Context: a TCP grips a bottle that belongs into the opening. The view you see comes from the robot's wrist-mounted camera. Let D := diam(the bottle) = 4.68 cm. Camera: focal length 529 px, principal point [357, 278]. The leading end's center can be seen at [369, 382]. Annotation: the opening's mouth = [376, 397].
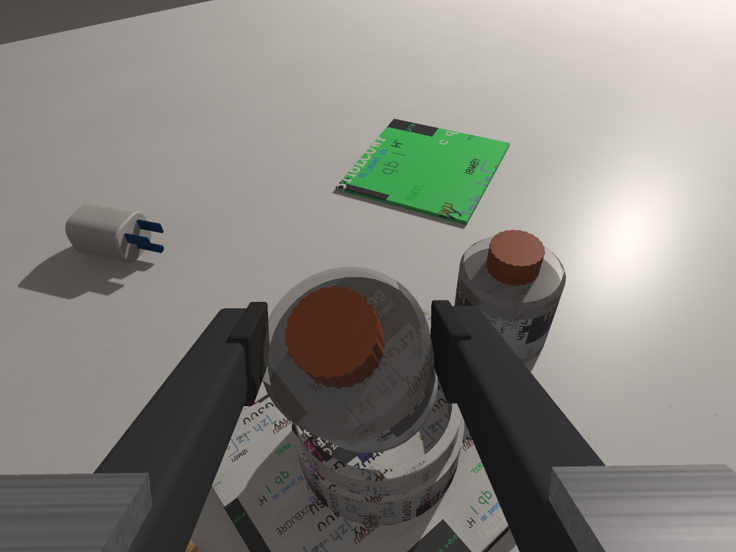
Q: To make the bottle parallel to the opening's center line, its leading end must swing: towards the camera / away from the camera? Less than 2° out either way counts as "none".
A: towards
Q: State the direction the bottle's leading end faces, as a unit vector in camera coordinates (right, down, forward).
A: [0.18, 0.39, 0.90]
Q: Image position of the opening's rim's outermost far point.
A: [373, 337]
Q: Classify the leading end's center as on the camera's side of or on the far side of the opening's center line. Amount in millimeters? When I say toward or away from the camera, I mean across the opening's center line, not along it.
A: camera's side, 3.8 mm
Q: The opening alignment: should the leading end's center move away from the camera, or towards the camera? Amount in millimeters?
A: away, 3.8 mm
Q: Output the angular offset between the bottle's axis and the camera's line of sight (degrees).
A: 15.3°
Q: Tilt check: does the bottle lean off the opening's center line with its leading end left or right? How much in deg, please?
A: right, 8.2°
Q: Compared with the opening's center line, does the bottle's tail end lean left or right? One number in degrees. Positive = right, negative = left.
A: -8.2
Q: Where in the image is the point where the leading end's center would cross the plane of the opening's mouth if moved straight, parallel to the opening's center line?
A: [370, 406]
